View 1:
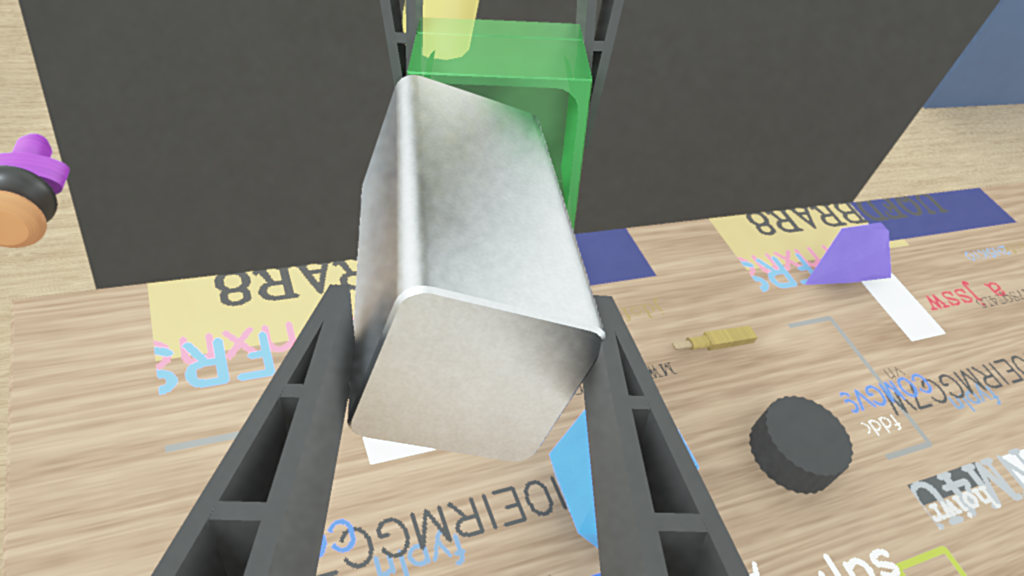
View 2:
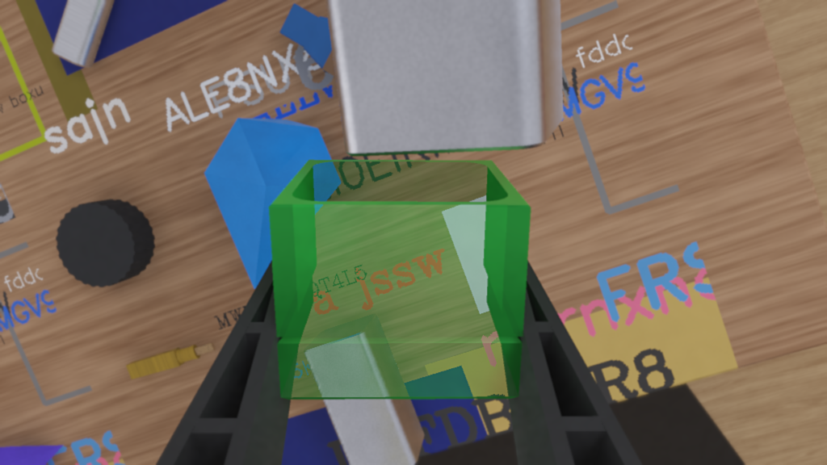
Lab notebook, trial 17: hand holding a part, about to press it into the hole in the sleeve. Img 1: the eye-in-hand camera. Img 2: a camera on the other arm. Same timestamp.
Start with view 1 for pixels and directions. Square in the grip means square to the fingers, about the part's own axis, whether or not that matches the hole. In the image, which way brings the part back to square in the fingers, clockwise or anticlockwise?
anticlockwise
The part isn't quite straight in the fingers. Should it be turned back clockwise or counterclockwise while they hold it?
It should be turned back counterclockwise, 19 degrees.
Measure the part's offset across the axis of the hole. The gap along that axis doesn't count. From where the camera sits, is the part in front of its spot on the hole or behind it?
in front
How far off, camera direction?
4.5 mm too close to the camera.
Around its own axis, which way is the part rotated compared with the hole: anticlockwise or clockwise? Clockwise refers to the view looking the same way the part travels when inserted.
Clockwise
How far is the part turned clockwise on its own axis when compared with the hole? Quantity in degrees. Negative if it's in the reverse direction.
20
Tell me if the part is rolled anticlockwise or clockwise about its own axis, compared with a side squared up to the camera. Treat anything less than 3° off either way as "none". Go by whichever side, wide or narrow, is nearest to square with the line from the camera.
Clockwise
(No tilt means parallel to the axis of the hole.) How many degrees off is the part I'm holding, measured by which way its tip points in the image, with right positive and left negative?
-6°
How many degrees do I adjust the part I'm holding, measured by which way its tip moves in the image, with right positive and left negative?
6°
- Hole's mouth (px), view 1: [497, 157]
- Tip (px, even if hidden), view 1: [449, 157]
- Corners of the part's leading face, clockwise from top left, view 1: [403, 72], [541, 118], [489, 230], [361, 195]
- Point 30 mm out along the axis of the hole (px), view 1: [496, 220]
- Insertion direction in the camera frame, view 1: [-0.01, -0.64, 0.77]
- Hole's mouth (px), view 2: [400, 178]
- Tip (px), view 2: [461, 136]
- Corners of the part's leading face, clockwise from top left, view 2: [342, 157], [406, 128], [561, 119], [540, 148]
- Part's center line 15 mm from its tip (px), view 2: [455, 59]
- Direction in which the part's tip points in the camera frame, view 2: [0.10, 0.95, 0.29]
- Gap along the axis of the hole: 9.6 mm
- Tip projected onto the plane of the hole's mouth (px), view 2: [459, 183]
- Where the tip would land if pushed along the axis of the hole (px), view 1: [451, 139]
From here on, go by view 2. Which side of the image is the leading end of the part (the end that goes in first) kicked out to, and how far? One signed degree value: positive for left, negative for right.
-6°
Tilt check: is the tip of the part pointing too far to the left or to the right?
right
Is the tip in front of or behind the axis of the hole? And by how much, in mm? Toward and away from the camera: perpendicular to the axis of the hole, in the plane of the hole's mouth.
In front, 4.2 mm
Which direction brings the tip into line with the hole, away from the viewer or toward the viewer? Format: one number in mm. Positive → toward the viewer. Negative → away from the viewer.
-4.2
